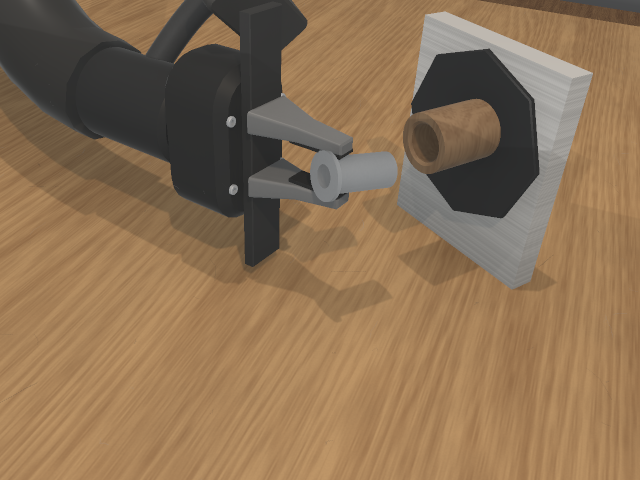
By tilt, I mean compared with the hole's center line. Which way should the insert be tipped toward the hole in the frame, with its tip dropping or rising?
rising
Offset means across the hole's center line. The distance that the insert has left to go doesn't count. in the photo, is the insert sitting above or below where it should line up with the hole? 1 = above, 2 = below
2
